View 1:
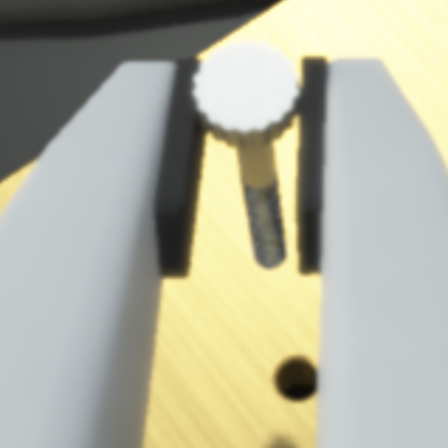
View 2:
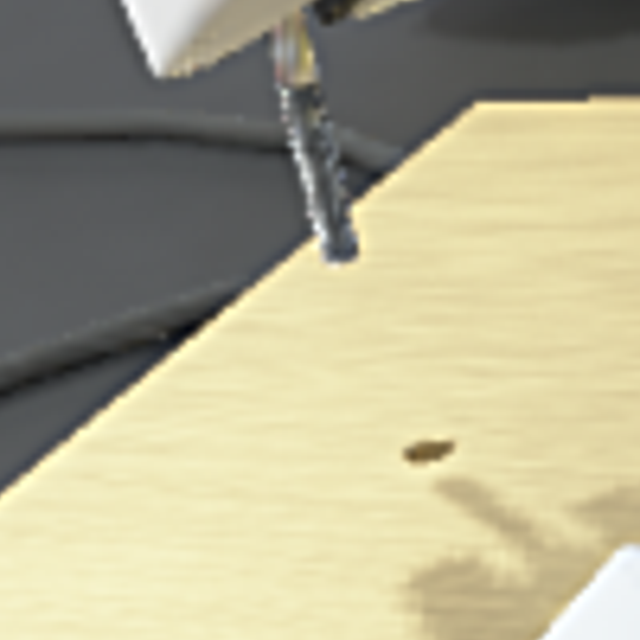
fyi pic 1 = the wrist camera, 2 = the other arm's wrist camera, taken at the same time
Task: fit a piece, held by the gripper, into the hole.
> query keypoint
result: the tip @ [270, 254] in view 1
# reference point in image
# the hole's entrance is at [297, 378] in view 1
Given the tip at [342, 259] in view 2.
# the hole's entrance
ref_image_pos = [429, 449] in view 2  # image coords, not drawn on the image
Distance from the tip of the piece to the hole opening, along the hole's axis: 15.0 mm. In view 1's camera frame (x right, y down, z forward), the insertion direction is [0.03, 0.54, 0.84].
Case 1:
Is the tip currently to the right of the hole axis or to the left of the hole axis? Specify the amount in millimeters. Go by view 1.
Left, 0.9 mm

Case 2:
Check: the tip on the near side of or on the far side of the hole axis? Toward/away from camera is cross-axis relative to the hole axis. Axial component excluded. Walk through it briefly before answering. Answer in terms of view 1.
View 1: tip at [270, 254], hole at [297, 378]
View 2: tip at [342, 259], hole at [429, 449]
Let g be the gap along the axis, d the offset away from view 1's camera, and s the offset to the right in view 1
s ≈ -0.9 mm
In view 1 it looks 10.0 mm out along the axis: 0.37 g + 0.93 d + 0.01 s = 10.0
In view 2 it looks 15.2 mm out along the axis: 0.91 g + 0.38 d + 0.19 s = 15.2
Solving: g = 14.9 mm, d = 4.8 mm
Answer: Far side

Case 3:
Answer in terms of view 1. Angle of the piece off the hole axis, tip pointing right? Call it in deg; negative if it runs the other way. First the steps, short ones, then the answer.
Tip at [270, 254]
20 mm back along its center line: [252, 132]
If it were straight, that would be at [253, 132]
The difference has a component of 0.5 px left
At about 14.08 px/mm, that's 0.5 / 14.08 = 0.0 mm
Its back end leans asin(0.0 / 20) = 0° that way
Answer: 0

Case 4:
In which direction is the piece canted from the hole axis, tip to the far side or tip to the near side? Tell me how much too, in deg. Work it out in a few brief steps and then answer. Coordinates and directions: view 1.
If it were straight, the piece would be seen about 26° from end-on
It's seen about 26° from end-on
Its back end leans 26 - 26 = 0°
Answer: 0°
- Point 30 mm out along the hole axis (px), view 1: [278, 221]
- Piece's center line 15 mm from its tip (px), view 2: [295, 68]
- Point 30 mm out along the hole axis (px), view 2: [340, 76]
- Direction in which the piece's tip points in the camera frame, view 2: [0.14, 0.88, 0.46]
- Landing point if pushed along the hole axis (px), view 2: [386, 437]
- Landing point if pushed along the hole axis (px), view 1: [280, 328]
